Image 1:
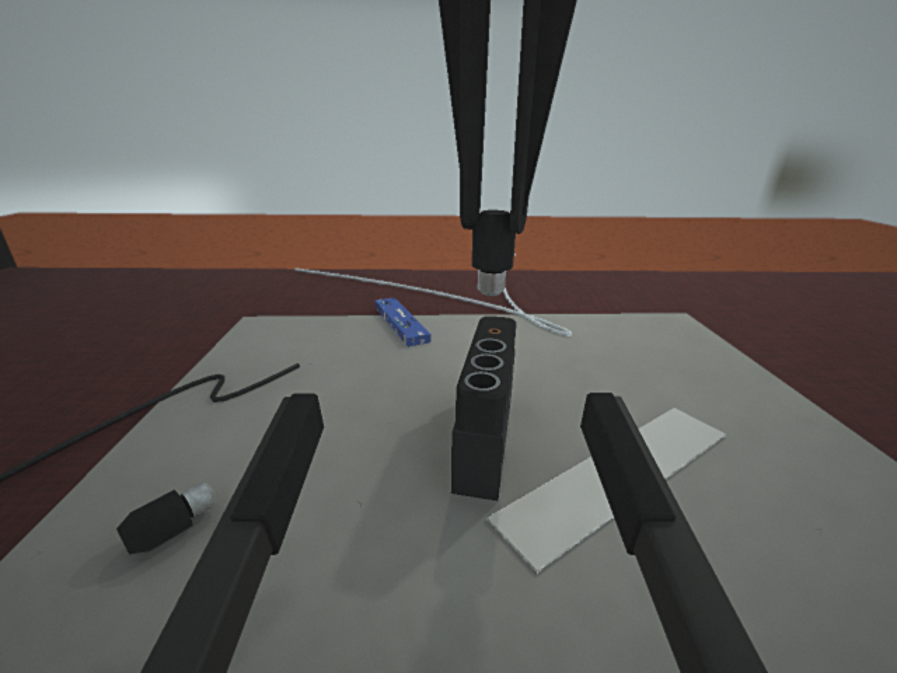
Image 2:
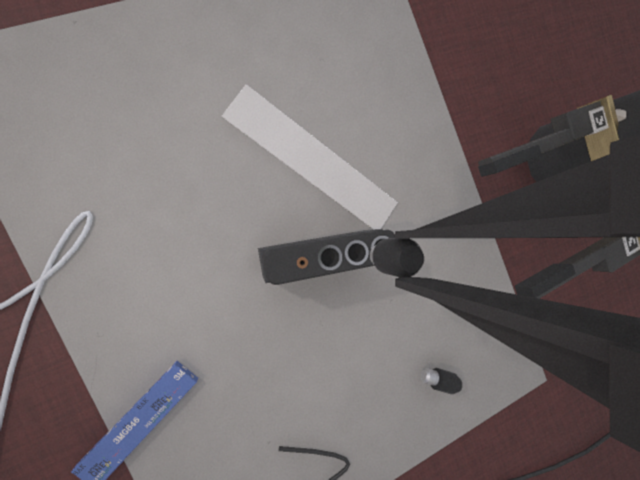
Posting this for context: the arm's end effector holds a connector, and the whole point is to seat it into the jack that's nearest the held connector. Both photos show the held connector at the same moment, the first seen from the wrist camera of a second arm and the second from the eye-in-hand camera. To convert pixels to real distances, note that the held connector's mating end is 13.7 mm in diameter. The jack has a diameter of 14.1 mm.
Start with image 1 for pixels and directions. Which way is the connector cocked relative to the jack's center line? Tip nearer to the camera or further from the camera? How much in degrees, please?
0°
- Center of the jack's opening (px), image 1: (487, 361)
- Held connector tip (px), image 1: (490, 292)
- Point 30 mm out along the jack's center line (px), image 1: (489, 310)
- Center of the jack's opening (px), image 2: (356, 252)
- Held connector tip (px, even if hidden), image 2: (379, 255)
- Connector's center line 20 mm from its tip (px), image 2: (394, 256)
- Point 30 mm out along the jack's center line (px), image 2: (372, 254)
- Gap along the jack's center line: 40.0 mm
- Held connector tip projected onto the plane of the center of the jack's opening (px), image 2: (356, 252)
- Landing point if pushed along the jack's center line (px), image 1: (487, 361)
